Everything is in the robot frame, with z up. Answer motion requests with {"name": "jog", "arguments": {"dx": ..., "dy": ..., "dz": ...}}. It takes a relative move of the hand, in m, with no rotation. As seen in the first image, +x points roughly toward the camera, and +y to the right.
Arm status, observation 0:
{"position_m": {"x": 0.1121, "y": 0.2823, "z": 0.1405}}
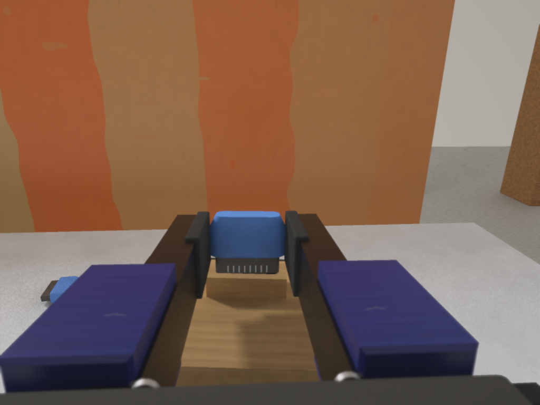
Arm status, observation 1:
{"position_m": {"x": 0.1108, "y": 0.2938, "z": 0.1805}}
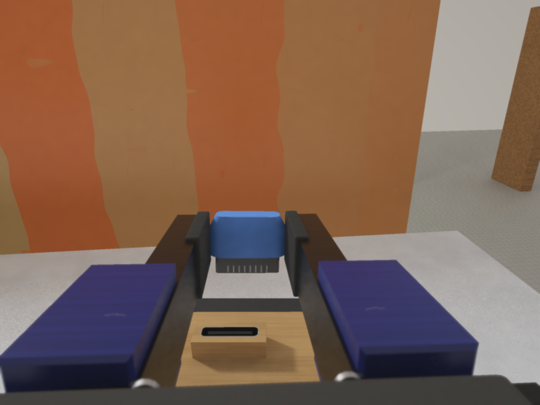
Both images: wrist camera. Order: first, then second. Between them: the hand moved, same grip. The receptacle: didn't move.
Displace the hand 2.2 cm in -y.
{"name": "jog", "arguments": {"dx": 0.0000, "dy": -0.0220, "dz": 0.0000}}
